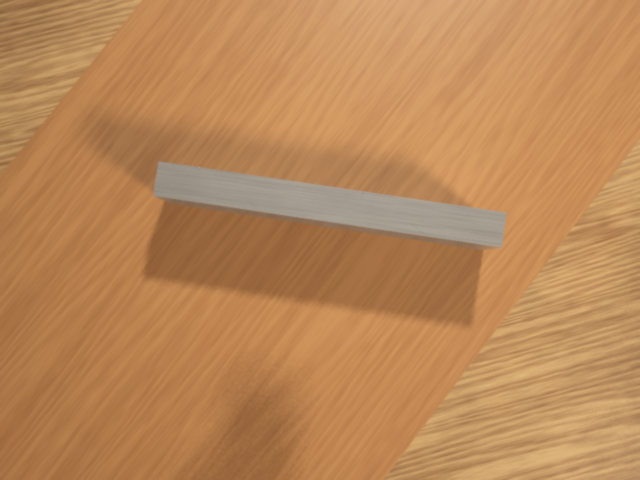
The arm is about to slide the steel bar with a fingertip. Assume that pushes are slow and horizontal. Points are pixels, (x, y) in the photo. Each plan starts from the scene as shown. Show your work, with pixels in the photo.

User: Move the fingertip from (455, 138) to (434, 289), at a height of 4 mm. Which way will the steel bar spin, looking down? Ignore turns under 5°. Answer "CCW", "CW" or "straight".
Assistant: Center of mass: (329, 207)
Looking along the push, its line passes 59 mm left of the center of mass.
Pushing on the left turns it clockwise.
Answer: CW

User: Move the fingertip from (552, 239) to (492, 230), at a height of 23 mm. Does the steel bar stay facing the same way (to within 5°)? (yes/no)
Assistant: Center of mass: (329, 207)
The line of the push goes through the center of mass.
That leaves almost no lever to turn it.
Answer: yes
